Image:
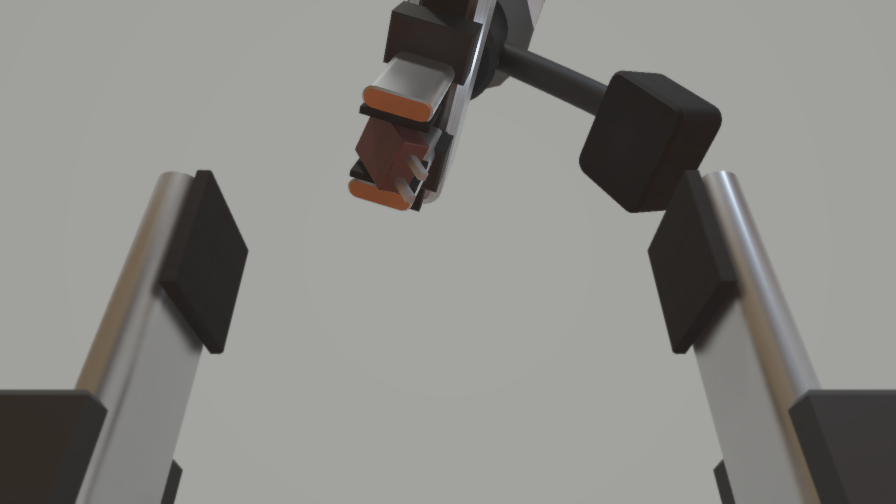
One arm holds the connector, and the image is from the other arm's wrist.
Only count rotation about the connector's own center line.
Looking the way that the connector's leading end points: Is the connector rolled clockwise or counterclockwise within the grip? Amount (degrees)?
counterclockwise, 13°
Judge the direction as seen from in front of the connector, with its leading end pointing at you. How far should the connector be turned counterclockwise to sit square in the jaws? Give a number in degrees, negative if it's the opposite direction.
+13
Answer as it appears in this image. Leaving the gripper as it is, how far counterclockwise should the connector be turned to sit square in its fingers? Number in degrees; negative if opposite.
+13
